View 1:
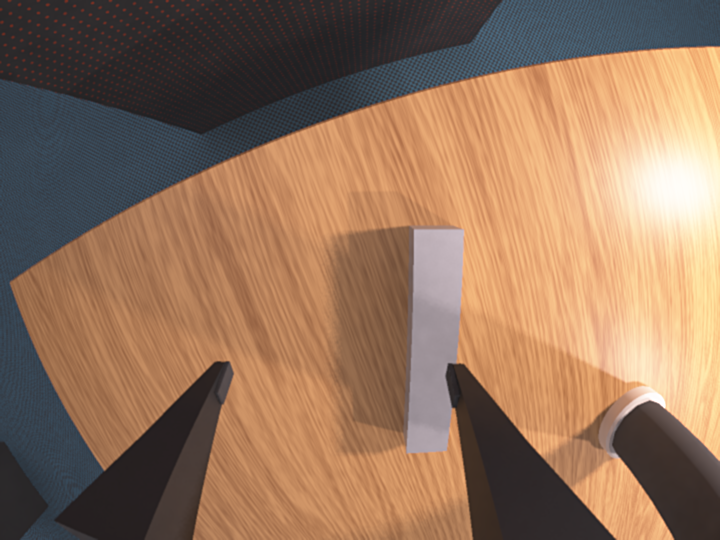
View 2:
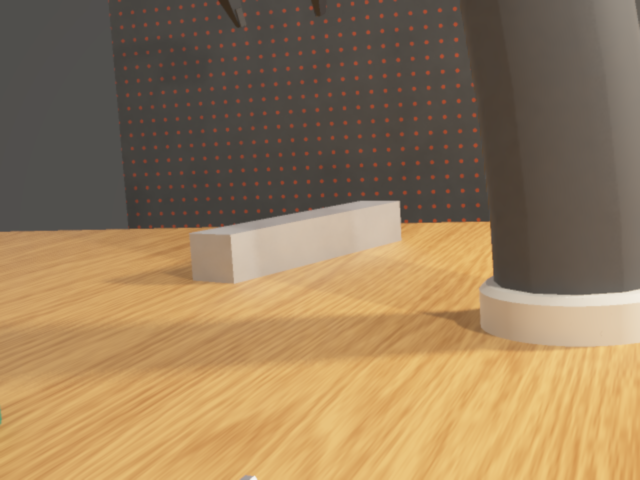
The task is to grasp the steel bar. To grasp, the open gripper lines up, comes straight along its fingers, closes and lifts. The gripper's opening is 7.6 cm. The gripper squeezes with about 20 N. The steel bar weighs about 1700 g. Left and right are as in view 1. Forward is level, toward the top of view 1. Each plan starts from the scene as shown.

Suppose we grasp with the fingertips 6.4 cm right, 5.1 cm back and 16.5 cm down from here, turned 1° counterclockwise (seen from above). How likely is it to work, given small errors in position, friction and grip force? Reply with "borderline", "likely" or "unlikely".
borderline

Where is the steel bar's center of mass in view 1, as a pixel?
(431, 347)

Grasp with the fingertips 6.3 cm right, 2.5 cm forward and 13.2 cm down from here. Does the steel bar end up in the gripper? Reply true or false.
false

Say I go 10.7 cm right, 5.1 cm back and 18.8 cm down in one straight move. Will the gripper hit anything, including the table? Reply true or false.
true

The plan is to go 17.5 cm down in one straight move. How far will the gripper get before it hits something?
About 14.9 cm
